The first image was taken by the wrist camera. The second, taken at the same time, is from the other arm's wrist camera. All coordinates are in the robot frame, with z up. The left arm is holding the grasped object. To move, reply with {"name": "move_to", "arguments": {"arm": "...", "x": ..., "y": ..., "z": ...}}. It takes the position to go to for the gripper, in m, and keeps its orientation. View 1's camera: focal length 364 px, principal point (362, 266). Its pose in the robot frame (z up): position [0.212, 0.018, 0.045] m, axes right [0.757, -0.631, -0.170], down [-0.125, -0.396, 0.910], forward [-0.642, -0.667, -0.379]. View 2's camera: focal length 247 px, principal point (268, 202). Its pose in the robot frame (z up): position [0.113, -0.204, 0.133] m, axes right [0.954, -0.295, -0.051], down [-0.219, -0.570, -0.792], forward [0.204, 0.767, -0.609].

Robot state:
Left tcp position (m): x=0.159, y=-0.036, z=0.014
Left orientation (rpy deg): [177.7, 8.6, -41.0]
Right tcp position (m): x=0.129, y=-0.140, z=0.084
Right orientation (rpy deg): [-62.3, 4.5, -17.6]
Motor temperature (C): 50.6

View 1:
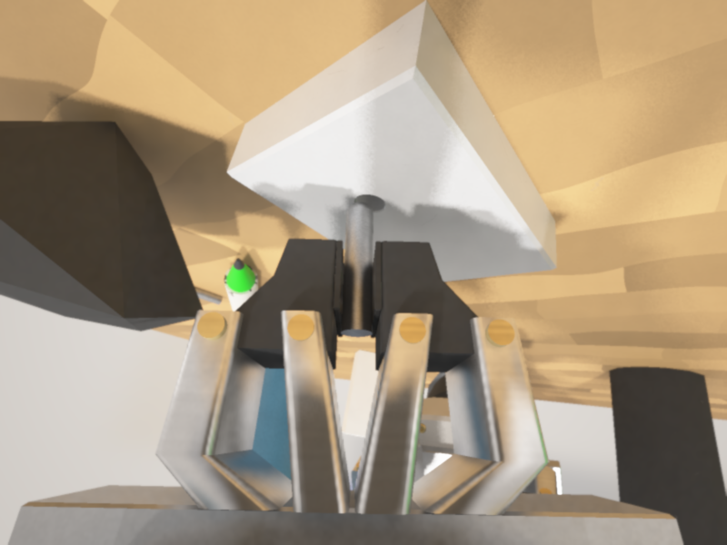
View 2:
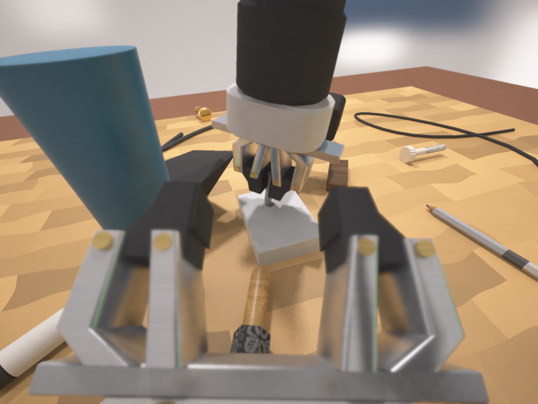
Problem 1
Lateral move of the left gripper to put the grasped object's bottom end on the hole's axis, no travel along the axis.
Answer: {"name": "move_to", "arguments": {"arm": "left", "x": 0.161, "y": -0.037, "z": 0.014}}
